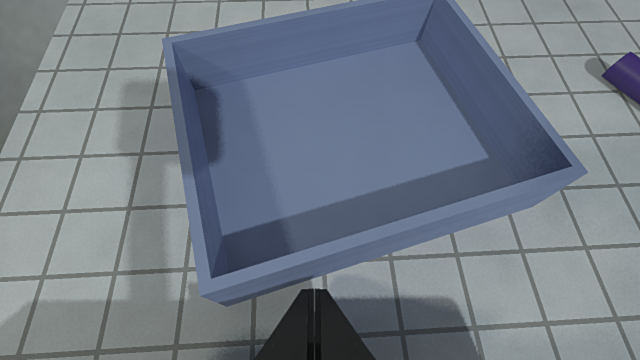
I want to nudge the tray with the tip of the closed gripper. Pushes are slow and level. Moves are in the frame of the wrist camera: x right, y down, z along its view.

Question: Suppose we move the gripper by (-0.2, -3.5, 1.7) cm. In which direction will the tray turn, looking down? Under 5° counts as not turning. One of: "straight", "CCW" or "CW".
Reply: CW

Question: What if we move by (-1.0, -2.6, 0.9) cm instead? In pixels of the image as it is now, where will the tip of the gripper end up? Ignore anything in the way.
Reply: (290, 232)
